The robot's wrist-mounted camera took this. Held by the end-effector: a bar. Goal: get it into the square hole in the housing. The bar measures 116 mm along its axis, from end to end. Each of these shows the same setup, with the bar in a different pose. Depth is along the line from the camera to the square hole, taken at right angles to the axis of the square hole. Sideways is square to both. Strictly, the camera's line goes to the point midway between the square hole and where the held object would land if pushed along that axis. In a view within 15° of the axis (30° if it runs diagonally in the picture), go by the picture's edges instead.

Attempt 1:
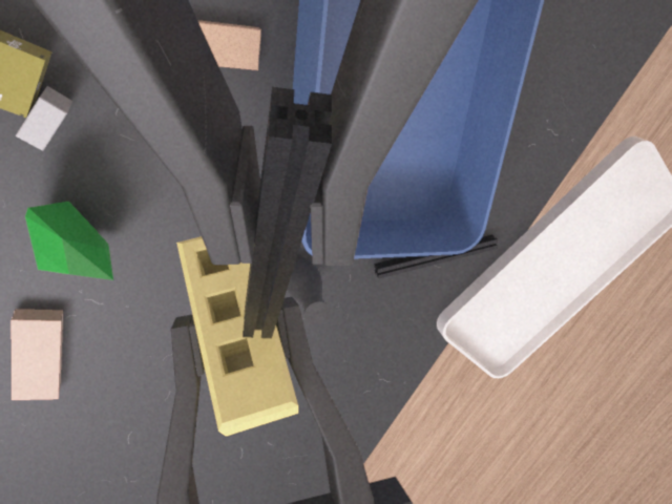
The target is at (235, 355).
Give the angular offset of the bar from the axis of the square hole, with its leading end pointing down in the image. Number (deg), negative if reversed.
2
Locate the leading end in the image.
(258, 323)
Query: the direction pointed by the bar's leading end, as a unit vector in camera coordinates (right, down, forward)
[-0.20, 0.42, 0.88]

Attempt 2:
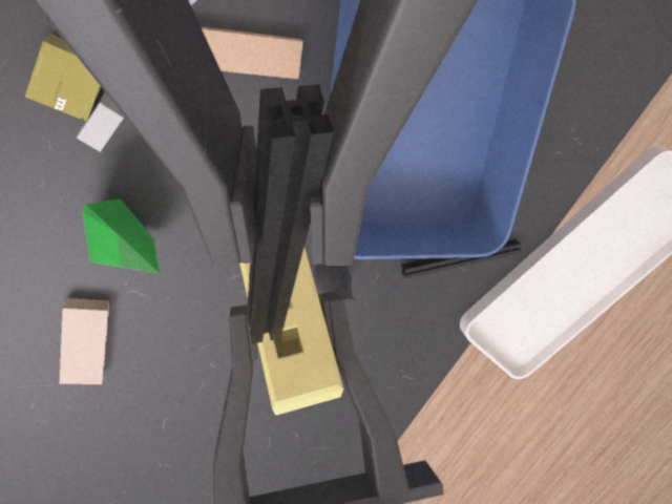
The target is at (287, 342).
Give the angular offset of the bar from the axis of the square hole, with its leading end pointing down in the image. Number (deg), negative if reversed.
3
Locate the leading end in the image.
(263, 327)
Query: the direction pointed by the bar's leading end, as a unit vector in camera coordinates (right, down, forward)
[-0.17, 0.44, 0.88]

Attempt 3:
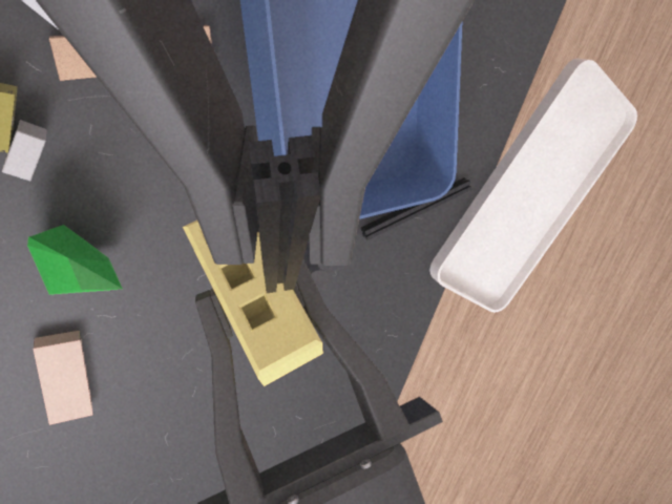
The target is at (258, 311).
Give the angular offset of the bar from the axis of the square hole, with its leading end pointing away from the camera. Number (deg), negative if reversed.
12
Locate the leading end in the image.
(278, 277)
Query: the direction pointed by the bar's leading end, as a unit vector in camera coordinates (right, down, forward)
[-0.12, 0.21, 0.97]

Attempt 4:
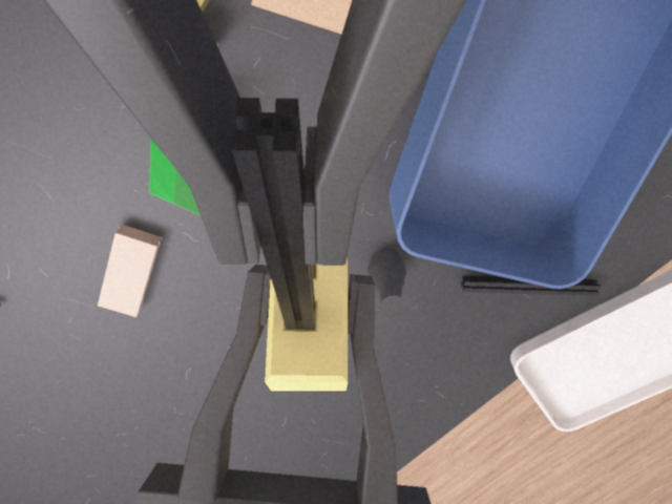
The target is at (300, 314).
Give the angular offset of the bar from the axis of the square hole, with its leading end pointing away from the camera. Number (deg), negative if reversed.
0
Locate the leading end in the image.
(300, 314)
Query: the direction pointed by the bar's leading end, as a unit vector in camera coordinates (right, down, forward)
[-0.02, 0.38, 0.92]

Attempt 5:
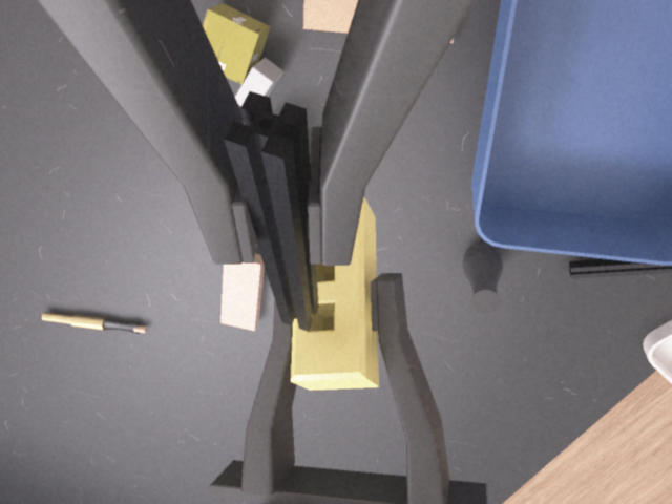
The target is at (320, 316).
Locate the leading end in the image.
(300, 314)
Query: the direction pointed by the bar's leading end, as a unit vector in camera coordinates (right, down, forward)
[-0.02, 0.38, 0.92]

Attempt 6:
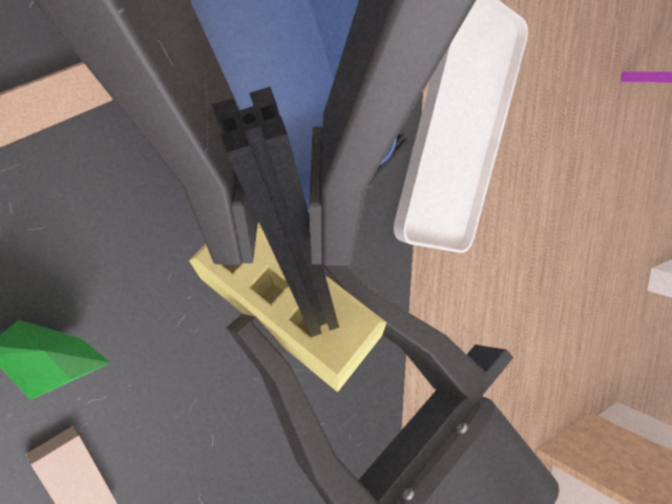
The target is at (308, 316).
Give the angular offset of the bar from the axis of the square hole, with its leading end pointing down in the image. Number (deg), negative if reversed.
1
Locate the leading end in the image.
(321, 319)
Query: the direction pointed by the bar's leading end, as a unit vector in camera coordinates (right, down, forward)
[0.06, 0.40, 0.91]

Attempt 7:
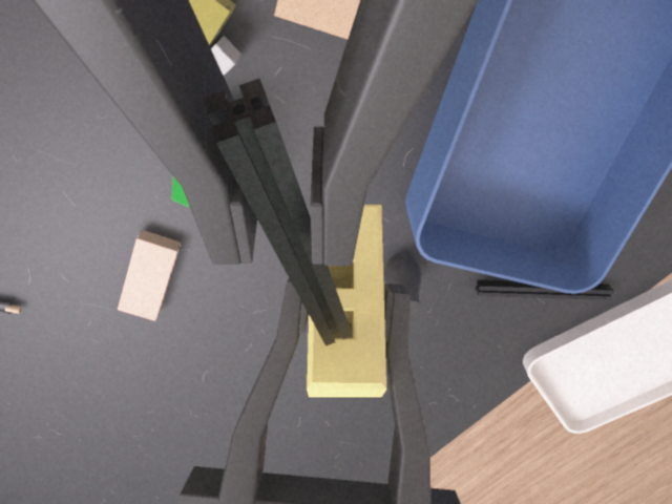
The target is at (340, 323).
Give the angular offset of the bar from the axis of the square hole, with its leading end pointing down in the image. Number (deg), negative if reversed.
4
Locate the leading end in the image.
(334, 328)
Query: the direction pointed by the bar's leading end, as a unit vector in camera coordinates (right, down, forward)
[0.12, 0.44, 0.89]

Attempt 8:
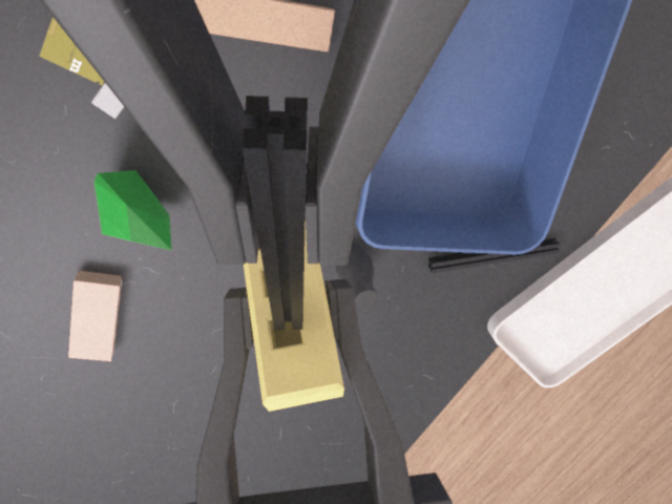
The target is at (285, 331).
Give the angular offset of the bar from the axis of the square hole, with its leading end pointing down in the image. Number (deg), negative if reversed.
0
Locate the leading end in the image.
(288, 315)
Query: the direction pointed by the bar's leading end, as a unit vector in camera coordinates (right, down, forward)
[-0.07, 0.39, 0.92]
